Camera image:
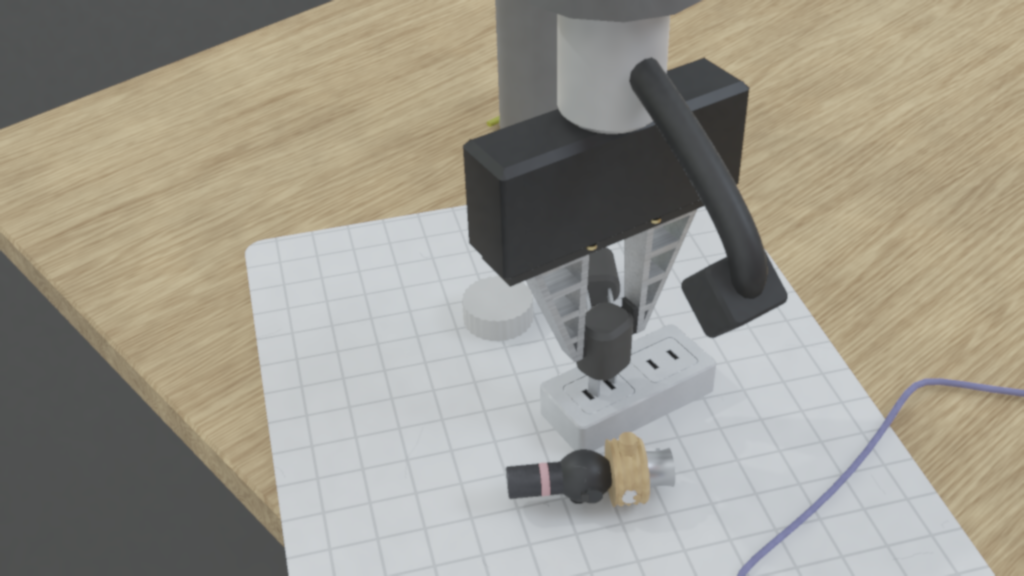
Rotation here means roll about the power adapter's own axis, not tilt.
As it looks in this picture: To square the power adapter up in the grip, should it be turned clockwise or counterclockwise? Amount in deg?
Clockwise, 14°
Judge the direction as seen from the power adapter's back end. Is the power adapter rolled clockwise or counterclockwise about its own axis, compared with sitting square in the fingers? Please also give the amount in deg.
Counterclockwise, 14°
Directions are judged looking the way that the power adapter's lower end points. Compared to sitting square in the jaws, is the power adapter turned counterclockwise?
Yes
